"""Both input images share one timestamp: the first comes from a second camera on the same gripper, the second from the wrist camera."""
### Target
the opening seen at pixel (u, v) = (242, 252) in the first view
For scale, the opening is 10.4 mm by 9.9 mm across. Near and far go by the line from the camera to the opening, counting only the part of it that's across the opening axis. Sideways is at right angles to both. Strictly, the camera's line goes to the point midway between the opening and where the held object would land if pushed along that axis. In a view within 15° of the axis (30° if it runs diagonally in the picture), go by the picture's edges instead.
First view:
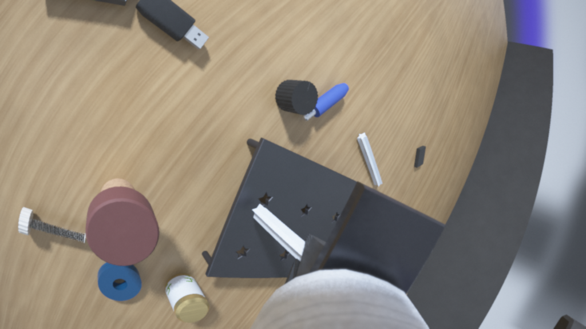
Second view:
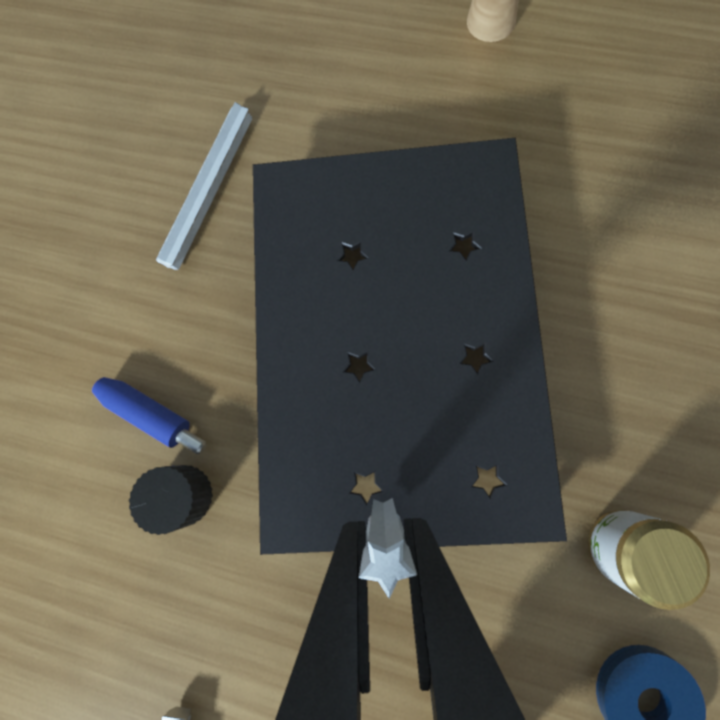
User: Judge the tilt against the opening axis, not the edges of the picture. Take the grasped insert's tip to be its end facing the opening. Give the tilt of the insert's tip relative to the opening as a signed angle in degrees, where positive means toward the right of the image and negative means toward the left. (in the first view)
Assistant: +2°

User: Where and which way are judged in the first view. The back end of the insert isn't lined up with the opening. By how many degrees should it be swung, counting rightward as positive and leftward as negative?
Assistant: +2°

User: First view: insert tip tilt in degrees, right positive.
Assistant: 2

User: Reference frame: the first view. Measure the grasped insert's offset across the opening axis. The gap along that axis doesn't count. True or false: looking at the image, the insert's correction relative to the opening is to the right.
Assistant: False

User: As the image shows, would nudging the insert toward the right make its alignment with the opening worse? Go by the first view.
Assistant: Yes

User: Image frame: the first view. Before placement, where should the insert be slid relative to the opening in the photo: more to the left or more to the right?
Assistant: It should be slid more to the left.

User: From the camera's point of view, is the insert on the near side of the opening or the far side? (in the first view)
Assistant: The near side.

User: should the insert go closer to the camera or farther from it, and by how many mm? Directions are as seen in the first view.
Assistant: farther from the camera, 22.8 mm

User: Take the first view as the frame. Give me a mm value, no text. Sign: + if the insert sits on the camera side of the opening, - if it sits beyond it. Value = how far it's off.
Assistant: 22.8
